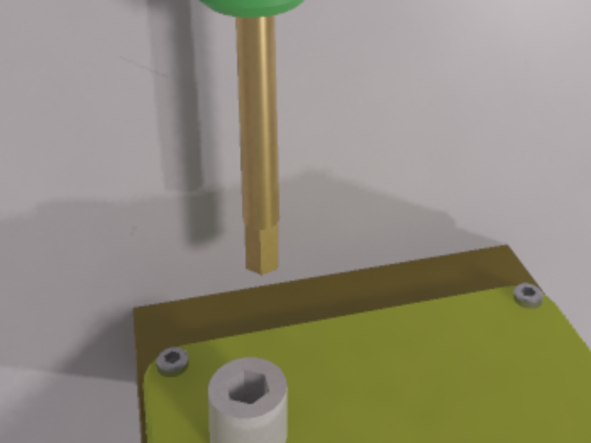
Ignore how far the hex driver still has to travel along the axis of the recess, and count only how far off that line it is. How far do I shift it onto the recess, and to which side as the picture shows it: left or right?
3 mm to the left

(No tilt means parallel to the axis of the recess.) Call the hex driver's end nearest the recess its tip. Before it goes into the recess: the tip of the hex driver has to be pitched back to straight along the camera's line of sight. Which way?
Toward the lens

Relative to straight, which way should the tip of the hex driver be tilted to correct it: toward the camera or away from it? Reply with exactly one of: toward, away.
toward

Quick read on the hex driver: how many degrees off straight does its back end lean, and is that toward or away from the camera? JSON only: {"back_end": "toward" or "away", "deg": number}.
{"back_end": "toward", "deg": 2}

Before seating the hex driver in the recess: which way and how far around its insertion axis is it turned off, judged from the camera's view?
clockwise 14°

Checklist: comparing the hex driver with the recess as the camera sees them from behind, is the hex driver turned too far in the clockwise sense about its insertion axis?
Yes

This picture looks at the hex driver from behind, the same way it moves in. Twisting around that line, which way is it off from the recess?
Clockwise.

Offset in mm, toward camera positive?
-21 mm

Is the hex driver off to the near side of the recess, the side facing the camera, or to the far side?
far

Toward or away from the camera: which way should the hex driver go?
Toward the camera
